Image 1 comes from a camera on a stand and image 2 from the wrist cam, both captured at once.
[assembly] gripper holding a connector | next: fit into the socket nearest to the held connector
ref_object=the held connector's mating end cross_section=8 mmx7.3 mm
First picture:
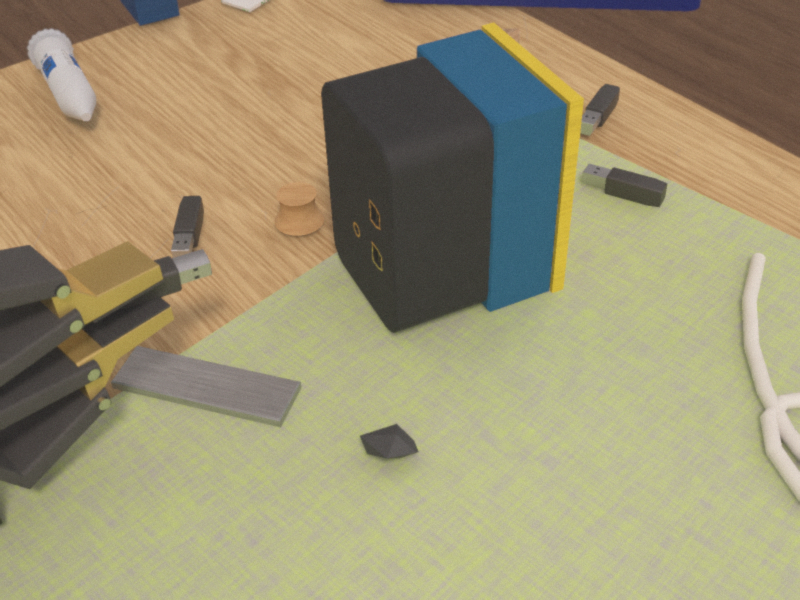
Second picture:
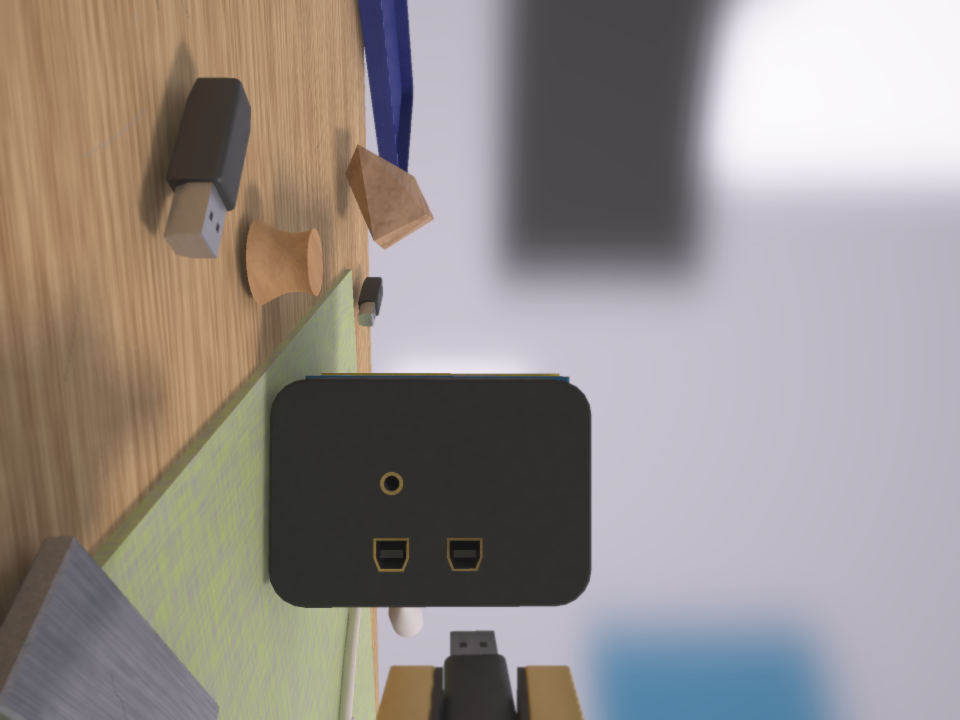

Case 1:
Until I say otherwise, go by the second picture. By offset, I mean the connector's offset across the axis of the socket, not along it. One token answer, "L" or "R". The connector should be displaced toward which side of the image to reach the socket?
L
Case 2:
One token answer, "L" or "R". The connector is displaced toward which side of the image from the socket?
R
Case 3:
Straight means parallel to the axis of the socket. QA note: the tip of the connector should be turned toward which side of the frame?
Right
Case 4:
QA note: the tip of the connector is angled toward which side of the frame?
Left
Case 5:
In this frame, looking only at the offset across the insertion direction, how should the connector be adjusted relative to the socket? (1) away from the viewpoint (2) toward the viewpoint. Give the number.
1
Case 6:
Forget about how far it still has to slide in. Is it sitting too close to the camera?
Yes
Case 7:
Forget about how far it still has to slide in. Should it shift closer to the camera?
No
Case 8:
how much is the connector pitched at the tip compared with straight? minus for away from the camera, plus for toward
+2°
